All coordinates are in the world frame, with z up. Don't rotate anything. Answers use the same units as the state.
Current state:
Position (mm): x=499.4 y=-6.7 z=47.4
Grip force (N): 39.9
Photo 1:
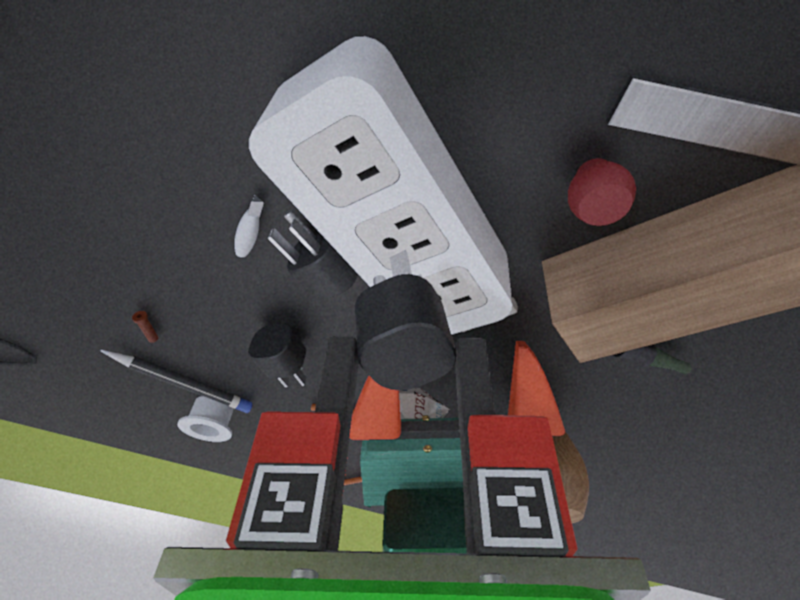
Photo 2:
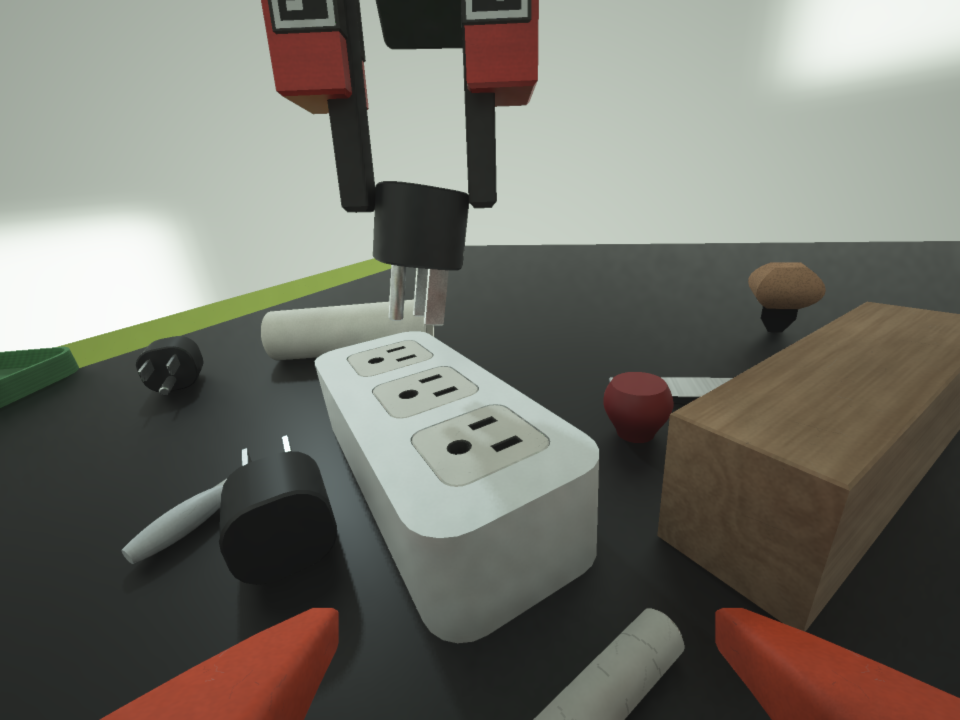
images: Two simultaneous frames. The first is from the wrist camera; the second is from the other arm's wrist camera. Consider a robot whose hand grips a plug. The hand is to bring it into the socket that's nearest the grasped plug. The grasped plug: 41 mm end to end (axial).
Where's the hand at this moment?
x=499.4 y=-6.7 z=47.4
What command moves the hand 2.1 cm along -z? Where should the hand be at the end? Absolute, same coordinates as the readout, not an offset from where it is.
x=499.4 y=-6.7 z=26.4
